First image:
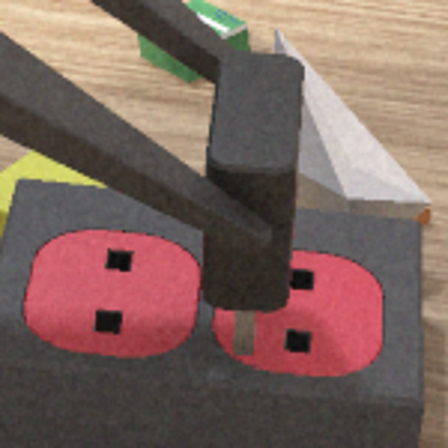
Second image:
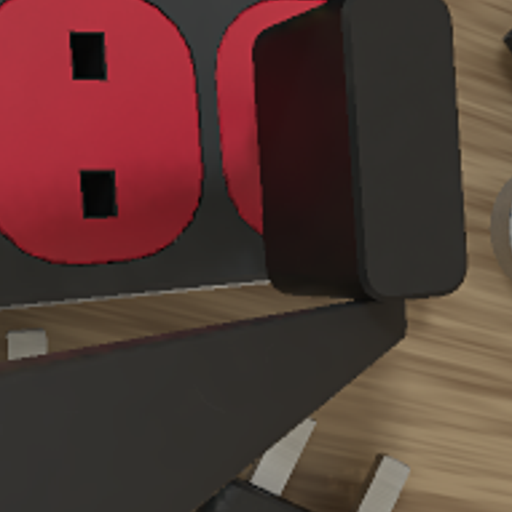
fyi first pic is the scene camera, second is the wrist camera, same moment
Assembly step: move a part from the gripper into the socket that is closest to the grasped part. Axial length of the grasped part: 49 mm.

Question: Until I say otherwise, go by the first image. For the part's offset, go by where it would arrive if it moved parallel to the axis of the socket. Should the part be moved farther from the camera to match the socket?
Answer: Yes
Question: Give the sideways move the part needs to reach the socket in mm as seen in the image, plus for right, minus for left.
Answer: +10.7 mm
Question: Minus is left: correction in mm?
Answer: 10.7 mm
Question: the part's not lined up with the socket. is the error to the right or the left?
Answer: to the left
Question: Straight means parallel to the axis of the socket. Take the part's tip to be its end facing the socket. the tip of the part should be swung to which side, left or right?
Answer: left
